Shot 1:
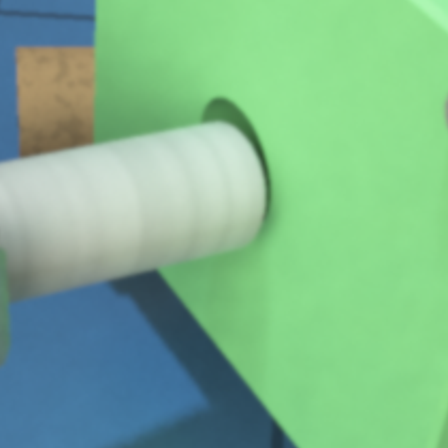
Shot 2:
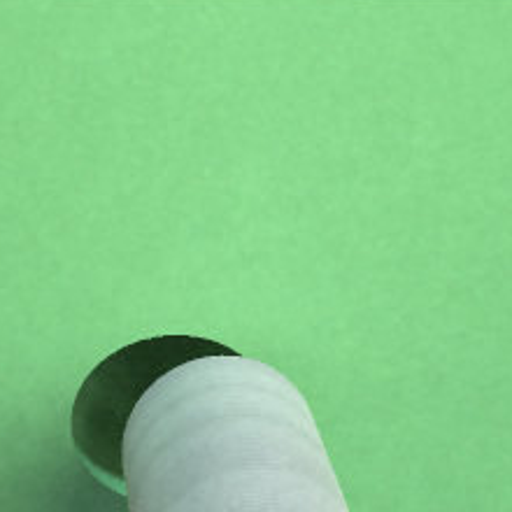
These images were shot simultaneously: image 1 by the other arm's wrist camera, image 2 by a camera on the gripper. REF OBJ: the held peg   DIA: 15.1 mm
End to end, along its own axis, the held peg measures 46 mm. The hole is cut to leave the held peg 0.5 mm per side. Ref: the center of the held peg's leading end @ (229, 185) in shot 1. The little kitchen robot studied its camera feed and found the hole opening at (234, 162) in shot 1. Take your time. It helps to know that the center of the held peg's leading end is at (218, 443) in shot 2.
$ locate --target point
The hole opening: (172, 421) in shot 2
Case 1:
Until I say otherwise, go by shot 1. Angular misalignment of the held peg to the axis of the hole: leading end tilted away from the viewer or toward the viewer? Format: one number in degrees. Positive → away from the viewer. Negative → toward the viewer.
+10
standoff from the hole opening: 3 mm
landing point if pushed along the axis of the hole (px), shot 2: (215, 420)
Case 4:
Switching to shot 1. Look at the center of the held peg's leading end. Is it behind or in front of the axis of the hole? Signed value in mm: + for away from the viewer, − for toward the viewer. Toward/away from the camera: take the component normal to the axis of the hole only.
-2
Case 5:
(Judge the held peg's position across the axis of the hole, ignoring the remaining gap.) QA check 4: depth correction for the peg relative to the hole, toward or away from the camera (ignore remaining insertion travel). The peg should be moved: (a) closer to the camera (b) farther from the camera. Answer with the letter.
b
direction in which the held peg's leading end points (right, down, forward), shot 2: [-0.10, -0.15, 0.98]
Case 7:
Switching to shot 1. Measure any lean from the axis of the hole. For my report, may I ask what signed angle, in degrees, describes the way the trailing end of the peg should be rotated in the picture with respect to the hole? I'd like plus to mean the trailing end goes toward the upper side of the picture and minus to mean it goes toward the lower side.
-6°
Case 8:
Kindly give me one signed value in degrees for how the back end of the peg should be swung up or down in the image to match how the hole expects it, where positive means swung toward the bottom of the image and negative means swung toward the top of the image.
+6°
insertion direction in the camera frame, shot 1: [0.90, -0.33, 0.28]
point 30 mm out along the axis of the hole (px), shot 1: (7, 239)
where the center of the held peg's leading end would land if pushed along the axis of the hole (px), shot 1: (249, 178)
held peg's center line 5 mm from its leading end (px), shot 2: (226, 476)
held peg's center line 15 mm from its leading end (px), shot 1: (122, 208)
